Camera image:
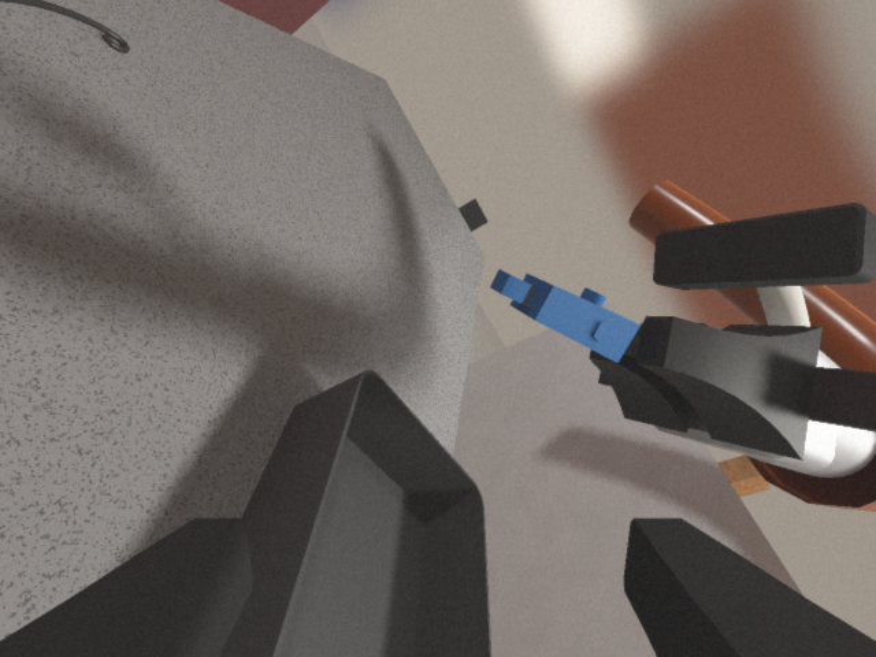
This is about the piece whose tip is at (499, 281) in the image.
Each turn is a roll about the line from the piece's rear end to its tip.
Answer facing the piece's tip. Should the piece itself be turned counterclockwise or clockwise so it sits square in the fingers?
Counterclockwise
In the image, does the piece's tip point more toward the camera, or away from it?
Toward
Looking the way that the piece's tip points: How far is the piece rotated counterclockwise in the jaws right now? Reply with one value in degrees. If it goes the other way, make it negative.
22
